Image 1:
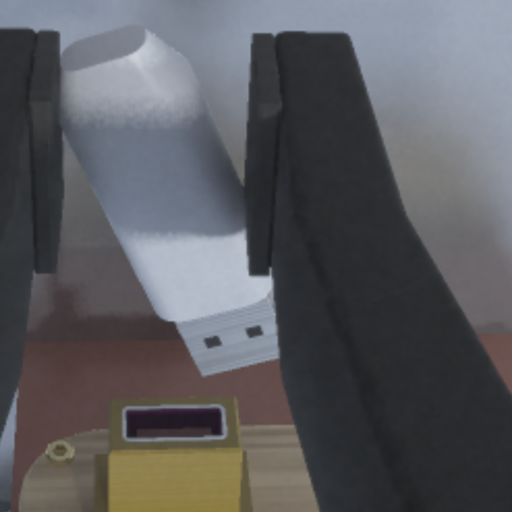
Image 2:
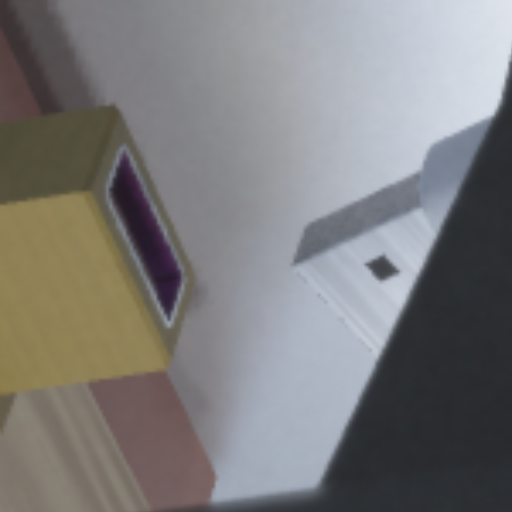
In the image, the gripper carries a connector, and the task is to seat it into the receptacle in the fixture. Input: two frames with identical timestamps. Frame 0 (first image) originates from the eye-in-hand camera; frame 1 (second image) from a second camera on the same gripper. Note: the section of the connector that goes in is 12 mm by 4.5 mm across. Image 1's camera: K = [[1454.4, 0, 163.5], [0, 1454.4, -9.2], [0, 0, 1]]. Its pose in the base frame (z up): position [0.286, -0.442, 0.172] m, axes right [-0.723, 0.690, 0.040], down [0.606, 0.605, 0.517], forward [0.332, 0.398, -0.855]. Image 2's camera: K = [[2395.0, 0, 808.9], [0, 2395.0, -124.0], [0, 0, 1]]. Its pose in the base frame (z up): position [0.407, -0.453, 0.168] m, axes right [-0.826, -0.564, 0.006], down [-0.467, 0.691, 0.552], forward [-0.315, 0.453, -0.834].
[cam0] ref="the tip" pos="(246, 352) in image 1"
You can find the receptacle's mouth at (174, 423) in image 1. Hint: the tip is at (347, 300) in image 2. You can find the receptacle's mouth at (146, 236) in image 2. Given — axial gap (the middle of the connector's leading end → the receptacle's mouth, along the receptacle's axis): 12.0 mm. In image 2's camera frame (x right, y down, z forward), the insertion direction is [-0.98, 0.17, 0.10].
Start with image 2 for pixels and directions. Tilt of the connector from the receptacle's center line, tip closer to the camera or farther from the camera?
farther
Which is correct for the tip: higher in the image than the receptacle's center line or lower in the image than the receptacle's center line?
lower
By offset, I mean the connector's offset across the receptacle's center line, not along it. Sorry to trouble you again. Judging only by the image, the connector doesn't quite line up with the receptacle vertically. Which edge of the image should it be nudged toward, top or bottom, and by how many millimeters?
Top, 7 mm
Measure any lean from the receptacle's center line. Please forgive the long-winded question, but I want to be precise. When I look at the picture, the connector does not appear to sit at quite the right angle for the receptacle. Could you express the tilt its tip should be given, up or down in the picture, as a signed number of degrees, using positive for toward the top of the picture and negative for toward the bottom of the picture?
+14°
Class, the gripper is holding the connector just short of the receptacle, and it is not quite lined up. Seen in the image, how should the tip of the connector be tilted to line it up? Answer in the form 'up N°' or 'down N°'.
up 14°
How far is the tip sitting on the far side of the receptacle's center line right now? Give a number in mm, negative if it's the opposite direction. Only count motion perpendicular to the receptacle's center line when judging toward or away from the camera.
6
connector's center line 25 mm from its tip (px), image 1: (180, 212)
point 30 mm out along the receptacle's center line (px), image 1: (178, 243)
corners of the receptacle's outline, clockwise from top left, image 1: (125, 409), (220, 407), (223, 436), (126, 438)
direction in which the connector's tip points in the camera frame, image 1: [0.33, 0.78, 0.53]
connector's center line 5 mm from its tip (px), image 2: (403, 275)
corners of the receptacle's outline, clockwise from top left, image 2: (123, 147), (183, 276), (168, 323), (106, 193)
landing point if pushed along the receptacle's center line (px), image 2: (188, 325)
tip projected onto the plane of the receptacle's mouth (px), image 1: (242, 420)
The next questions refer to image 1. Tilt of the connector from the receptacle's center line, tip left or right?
right
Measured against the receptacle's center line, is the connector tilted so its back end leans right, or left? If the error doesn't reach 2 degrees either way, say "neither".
left
